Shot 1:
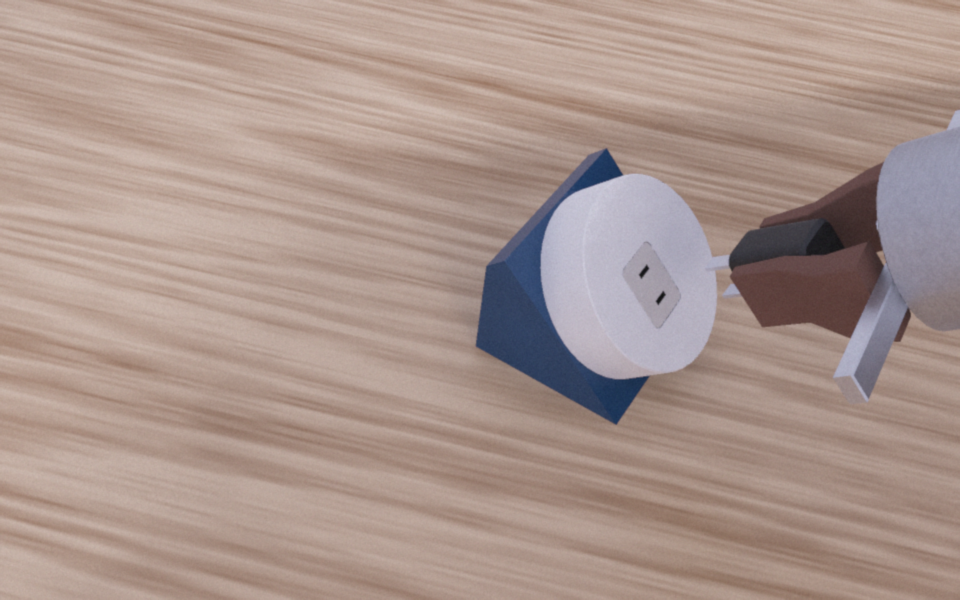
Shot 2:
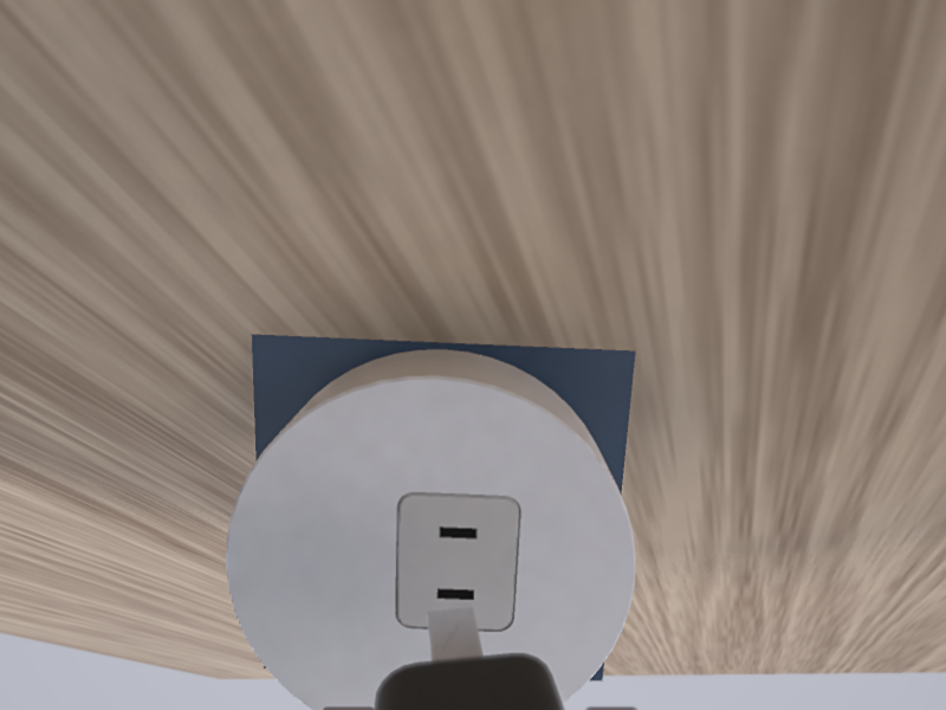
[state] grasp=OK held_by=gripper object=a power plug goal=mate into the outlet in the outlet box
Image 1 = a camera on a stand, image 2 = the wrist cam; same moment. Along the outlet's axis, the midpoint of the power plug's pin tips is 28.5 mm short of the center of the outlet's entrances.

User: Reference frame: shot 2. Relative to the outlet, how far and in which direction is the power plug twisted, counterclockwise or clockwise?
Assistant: It's twisted 3° counterclockwise.
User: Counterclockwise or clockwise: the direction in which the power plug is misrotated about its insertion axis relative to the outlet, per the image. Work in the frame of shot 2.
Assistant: counterclockwise
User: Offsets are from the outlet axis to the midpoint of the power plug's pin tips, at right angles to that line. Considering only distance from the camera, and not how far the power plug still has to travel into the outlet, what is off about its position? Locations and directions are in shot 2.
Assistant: It is too close to the camera
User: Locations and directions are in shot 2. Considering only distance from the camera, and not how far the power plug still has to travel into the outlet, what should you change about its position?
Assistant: Move it farther from the camera
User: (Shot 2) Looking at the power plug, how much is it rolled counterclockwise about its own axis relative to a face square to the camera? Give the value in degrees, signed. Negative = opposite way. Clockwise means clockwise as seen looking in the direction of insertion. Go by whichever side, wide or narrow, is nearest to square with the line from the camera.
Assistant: -6
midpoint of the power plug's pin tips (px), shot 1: (717, 278)
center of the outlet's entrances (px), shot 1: (652, 284)
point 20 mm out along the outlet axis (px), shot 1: (694, 275)
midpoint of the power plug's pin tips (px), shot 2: (450, 652)
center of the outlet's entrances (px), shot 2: (456, 563)
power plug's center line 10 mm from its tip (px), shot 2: (458, 705)
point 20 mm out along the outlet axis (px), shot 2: (452, 633)
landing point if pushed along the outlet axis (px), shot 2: (457, 548)
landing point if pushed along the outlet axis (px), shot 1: (656, 291)
